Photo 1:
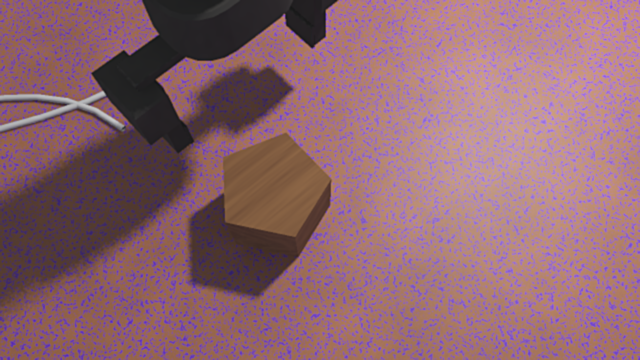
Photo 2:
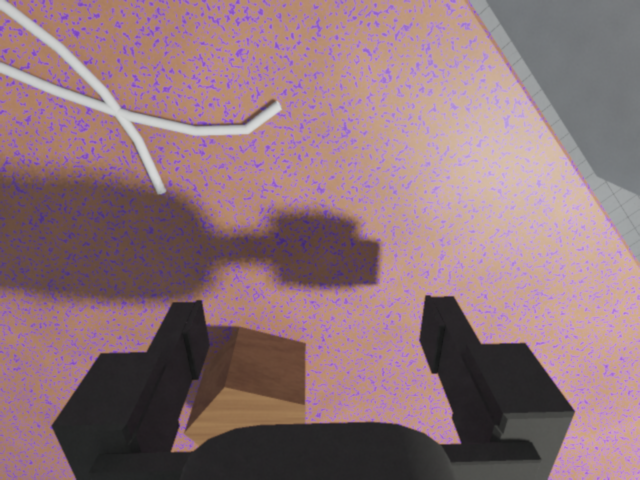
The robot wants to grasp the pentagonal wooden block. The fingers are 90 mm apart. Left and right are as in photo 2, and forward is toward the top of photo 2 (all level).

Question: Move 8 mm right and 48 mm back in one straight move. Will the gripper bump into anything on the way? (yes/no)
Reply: yes

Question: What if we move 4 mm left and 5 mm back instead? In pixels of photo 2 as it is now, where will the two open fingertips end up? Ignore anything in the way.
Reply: (199, 332) and (411, 327)

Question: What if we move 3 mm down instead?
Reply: (207, 318) and (420, 314)
